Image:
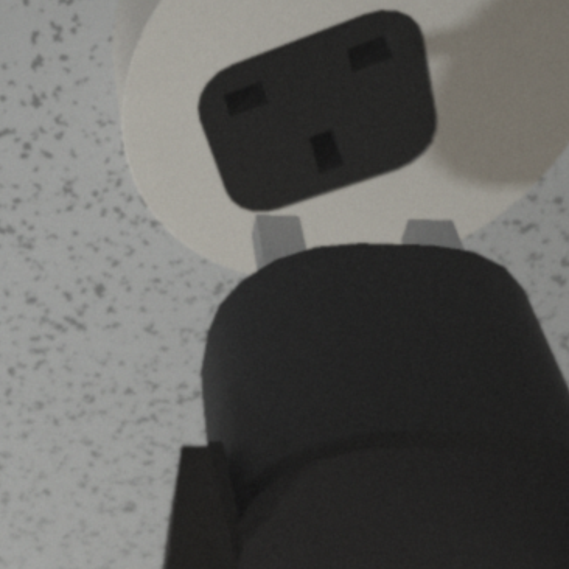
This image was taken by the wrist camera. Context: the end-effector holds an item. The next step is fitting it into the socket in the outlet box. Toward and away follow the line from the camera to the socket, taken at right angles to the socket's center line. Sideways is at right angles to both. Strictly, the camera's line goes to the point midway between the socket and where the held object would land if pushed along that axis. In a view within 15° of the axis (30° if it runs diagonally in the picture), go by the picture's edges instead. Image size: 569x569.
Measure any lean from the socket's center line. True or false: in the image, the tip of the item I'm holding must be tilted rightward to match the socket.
False

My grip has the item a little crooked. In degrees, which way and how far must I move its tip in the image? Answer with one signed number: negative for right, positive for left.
4°

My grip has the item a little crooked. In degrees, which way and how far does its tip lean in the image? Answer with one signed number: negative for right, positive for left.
-4°

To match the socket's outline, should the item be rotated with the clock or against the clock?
against

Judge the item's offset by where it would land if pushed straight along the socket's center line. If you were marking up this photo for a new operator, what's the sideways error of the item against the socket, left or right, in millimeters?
Left, 6 mm
